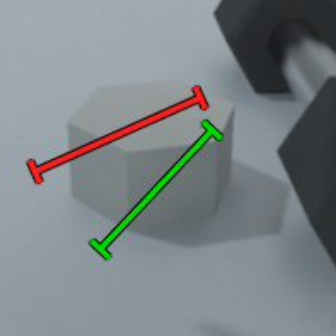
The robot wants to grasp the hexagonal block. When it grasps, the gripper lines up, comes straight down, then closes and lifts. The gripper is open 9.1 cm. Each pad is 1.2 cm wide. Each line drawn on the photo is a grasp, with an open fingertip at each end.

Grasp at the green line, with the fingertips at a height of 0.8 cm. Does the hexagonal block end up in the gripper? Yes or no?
Yes
